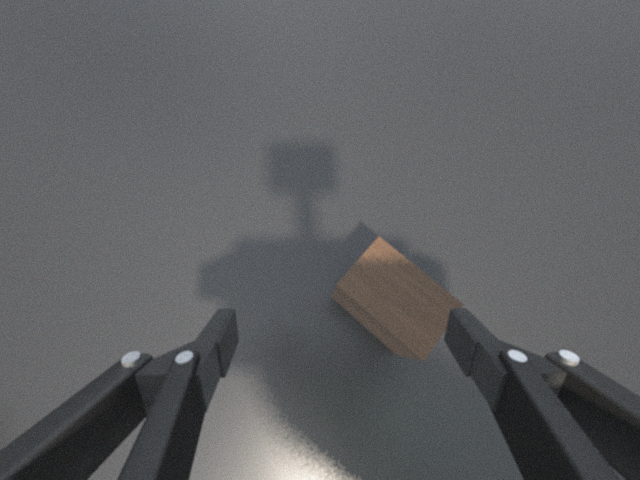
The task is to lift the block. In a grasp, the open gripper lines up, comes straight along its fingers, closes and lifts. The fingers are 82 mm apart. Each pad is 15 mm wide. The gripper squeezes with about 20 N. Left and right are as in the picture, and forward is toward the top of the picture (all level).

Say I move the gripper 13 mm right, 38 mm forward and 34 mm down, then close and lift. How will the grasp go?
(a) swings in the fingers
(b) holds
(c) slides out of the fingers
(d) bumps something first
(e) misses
c

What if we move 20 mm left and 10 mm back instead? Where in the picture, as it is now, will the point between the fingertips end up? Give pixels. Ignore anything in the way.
(290, 350)

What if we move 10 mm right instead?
(368, 324)

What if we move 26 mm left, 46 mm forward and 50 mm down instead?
(290, 248)

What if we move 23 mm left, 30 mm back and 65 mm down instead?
(294, 383)
